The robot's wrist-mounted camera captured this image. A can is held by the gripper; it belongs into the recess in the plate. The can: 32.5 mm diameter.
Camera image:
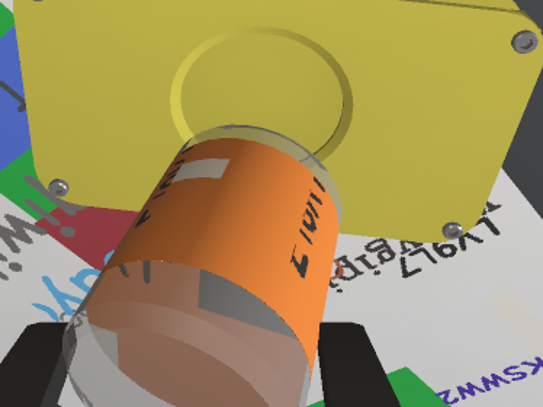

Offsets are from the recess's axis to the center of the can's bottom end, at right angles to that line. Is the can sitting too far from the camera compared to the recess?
Yes
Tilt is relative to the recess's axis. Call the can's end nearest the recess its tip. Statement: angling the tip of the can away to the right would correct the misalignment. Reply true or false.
false
